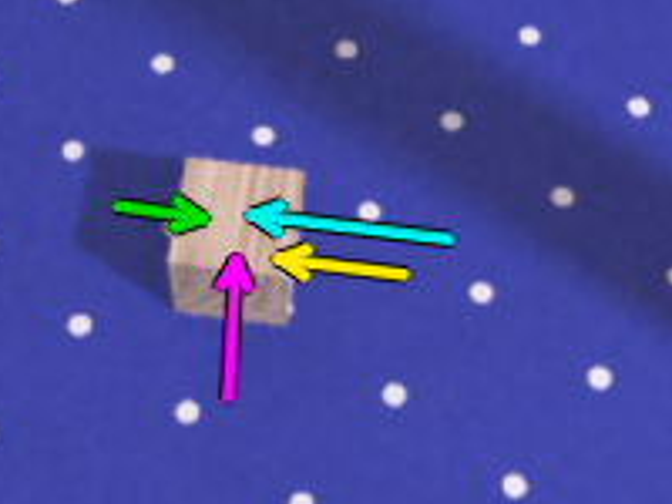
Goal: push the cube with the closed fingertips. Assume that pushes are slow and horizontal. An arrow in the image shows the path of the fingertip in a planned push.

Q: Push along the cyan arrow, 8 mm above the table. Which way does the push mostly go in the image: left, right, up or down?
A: left

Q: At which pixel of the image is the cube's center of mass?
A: (238, 243)

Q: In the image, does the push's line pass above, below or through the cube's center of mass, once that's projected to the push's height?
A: Above it

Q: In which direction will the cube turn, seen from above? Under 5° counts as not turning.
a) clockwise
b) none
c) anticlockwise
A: c
